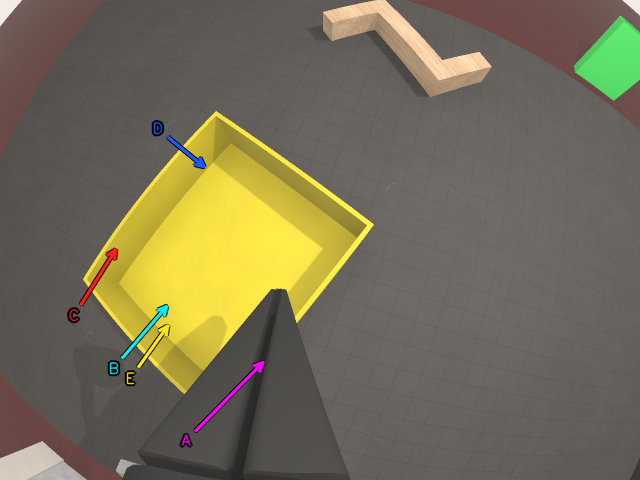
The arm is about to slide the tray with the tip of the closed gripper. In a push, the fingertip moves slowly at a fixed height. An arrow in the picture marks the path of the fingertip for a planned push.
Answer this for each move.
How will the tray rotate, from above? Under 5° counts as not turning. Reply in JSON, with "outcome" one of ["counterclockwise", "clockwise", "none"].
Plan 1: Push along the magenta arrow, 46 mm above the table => {"outcome": "counterclockwise"}
